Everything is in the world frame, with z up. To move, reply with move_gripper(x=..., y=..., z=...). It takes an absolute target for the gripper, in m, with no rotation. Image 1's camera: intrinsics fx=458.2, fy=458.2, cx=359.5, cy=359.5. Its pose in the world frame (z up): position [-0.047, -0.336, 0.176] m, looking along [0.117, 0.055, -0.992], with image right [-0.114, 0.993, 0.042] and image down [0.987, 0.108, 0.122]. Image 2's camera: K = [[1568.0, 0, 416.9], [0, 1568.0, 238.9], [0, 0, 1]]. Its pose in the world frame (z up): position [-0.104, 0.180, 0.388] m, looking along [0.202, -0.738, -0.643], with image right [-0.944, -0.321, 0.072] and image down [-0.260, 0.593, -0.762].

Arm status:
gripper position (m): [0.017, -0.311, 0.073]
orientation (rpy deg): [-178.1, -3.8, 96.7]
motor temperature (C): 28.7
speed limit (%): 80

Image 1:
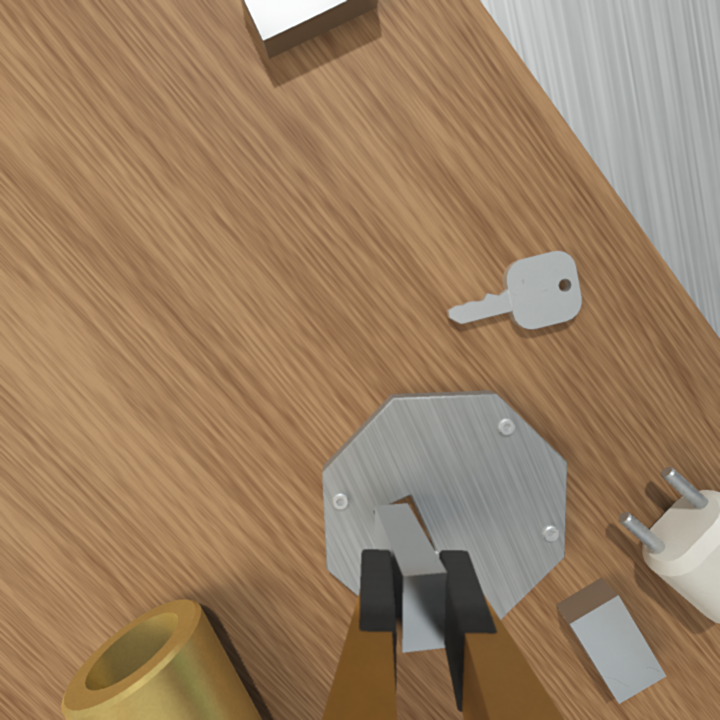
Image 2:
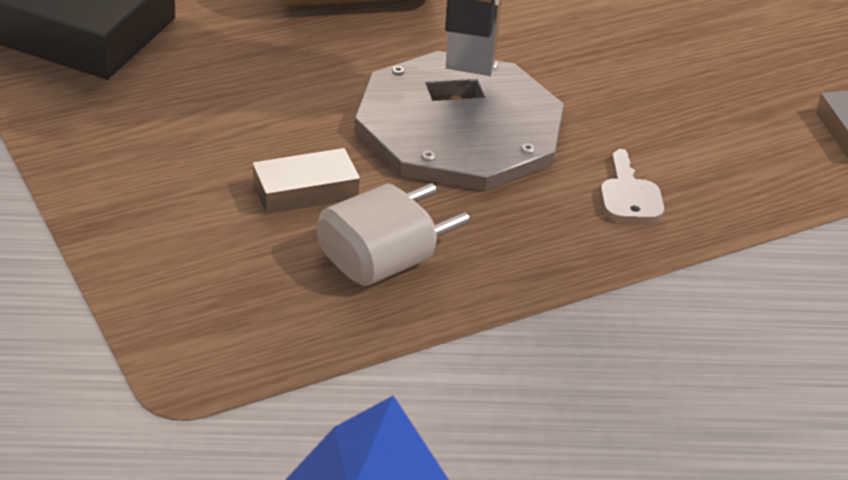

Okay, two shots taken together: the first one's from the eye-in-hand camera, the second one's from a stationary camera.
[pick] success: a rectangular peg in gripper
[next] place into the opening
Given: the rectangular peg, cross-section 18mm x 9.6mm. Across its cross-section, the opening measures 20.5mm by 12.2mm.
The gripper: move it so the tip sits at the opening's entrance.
move_gripper(x=0.021, y=-0.305, z=0.064)
